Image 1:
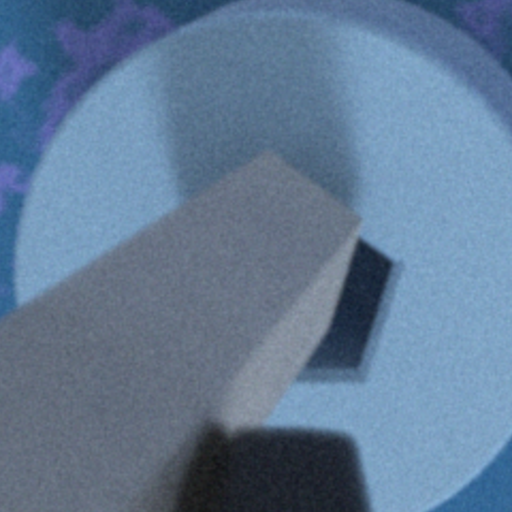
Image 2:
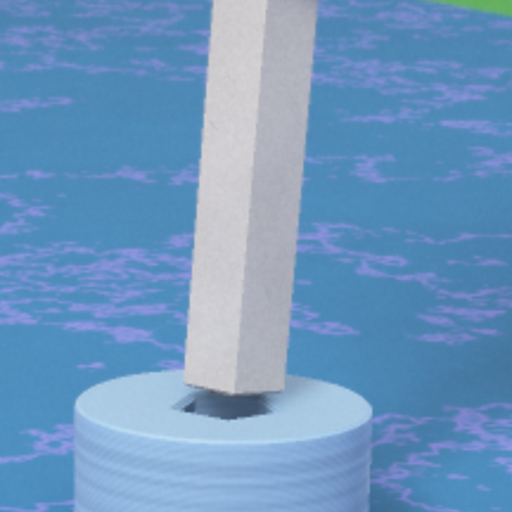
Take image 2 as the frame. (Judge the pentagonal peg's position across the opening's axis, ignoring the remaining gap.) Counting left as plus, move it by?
0.8 mm
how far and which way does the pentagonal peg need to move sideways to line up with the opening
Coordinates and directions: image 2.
0.8 mm left
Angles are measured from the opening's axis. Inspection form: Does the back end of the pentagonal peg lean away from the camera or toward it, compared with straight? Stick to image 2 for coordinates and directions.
The back end leans 3° away from the camera.
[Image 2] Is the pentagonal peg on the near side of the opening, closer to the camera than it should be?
No
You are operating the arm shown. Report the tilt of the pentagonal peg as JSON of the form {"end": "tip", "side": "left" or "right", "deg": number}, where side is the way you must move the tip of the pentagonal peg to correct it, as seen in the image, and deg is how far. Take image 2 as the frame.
{"end": "tip", "side": "right", "deg": 3}
